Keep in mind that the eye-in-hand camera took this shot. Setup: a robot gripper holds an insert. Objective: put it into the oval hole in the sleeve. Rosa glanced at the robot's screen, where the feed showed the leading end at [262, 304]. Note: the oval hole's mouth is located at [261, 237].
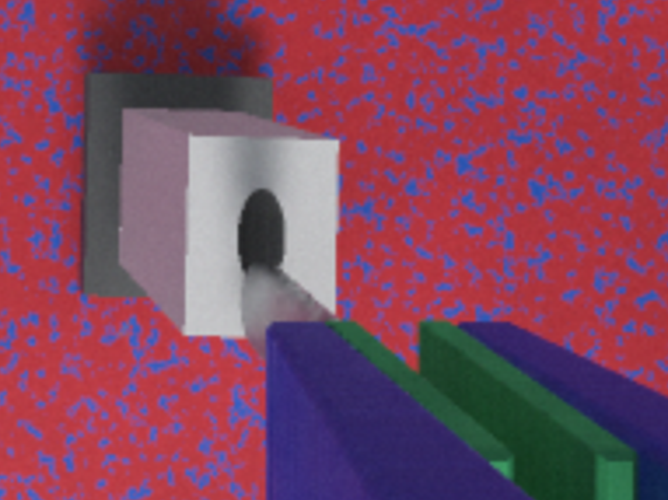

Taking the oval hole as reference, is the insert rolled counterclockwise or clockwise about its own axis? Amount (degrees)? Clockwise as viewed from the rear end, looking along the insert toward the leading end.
Counterclockwise, 2°
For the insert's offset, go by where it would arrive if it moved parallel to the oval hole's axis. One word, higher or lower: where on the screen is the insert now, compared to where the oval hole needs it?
lower
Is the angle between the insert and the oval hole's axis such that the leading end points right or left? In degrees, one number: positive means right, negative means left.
0
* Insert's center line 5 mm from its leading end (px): [273, 315]
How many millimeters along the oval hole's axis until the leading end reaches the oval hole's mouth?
Hard to tell when looking along the axis: probably 0 to 8 mm. A look from the side would help.
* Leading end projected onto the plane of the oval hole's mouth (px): [261, 303]
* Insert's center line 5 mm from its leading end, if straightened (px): [273, 313]
